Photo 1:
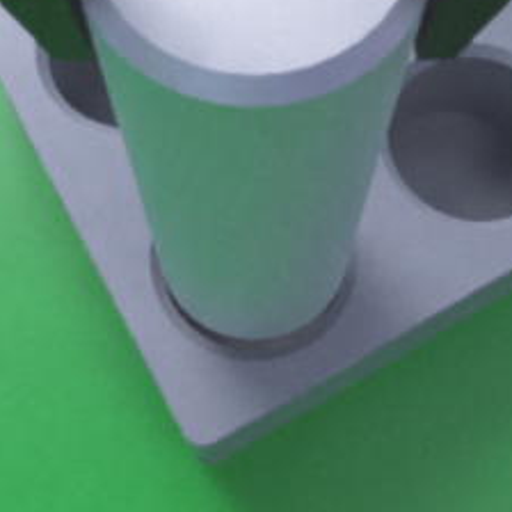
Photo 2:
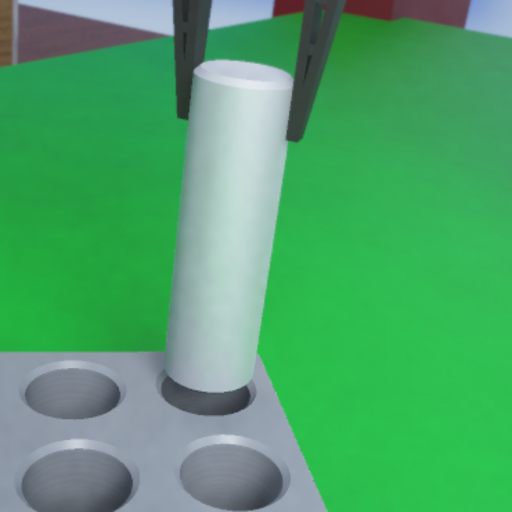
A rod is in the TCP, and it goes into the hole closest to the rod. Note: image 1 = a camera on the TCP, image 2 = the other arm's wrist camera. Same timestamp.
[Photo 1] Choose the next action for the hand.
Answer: It's lined up and straight, so slide it straight in.

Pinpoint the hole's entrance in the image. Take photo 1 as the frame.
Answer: [253, 256]

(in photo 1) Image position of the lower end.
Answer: [253, 247]

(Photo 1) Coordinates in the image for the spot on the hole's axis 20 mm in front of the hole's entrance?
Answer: [253, 224]

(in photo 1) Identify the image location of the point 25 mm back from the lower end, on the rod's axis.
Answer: [253, 204]

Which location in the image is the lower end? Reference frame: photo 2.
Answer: [208, 372]

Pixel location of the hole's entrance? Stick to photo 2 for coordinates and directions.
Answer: [206, 386]

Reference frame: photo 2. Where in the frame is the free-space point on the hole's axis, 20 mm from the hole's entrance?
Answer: [212, 337]

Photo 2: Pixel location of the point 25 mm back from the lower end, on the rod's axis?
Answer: [216, 309]

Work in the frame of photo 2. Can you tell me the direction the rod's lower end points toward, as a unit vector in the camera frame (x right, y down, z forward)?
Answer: [-0.13, 0.91, 0.38]

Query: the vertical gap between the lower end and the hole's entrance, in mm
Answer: 6 mm

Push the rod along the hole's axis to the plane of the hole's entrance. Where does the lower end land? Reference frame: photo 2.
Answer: [206, 386]

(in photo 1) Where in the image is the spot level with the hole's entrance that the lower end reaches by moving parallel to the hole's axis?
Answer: [253, 256]
